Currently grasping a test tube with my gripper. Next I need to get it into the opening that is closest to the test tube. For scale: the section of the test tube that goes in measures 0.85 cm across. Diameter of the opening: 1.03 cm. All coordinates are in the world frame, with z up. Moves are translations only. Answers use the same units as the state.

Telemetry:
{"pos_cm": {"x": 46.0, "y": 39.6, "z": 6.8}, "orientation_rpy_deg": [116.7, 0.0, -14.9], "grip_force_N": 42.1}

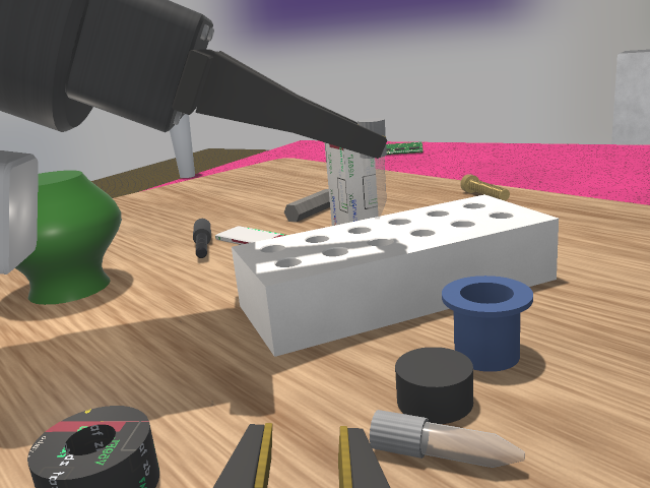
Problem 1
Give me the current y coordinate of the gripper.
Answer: 39.6

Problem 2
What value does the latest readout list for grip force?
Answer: 42.1 N
